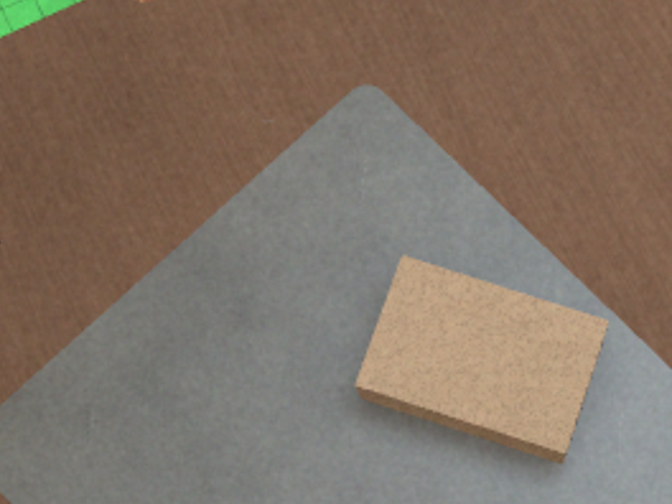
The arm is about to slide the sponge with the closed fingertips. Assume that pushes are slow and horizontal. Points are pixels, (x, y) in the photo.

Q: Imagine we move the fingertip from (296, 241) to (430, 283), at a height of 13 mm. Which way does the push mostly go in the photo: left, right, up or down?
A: right

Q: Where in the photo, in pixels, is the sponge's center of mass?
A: (483, 360)

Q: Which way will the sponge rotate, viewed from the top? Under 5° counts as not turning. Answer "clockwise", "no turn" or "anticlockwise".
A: clockwise
